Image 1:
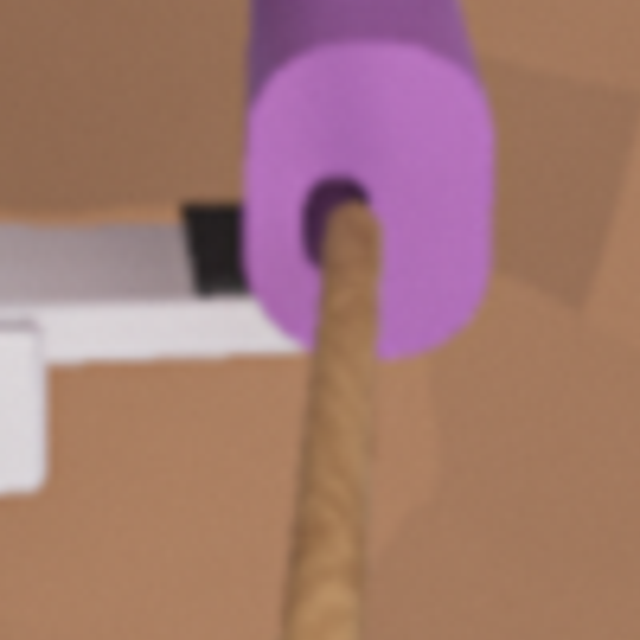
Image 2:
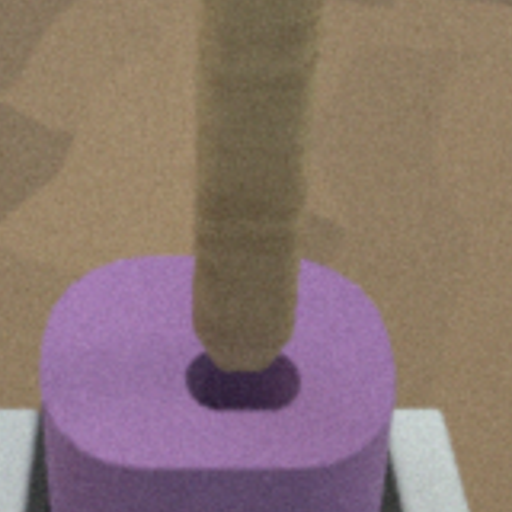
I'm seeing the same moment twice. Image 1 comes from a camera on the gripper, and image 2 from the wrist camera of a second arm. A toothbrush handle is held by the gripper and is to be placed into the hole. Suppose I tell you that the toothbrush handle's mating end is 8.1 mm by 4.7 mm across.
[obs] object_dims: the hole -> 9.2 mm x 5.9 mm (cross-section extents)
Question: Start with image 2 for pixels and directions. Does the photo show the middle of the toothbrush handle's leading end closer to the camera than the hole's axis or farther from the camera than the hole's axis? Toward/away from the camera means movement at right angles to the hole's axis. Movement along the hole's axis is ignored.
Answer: Farther
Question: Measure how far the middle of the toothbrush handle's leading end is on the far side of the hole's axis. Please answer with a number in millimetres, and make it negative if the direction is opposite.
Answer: 2
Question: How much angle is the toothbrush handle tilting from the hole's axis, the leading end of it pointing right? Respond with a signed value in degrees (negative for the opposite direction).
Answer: -0.4
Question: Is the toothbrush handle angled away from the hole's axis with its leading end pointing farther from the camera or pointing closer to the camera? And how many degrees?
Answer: 4.4° farther
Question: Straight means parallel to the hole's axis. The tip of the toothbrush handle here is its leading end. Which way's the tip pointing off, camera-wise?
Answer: Away from the camera.
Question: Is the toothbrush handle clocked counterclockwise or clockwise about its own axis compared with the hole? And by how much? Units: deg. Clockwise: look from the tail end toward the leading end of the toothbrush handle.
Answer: 0.0°
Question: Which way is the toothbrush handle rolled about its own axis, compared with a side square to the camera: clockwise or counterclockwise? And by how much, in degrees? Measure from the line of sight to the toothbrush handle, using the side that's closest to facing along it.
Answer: 5.8° counterclockwise
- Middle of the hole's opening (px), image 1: (336, 225)
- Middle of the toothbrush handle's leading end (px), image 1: (356, 229)
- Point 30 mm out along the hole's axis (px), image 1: (351, 402)
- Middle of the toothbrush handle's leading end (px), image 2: (241, 355)
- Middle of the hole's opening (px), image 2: (243, 379)
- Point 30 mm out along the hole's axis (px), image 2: (256, 76)
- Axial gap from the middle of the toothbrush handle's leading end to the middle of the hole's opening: 1 mm
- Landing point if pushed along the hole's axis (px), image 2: (241, 362)
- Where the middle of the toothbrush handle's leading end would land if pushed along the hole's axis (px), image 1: (355, 225)
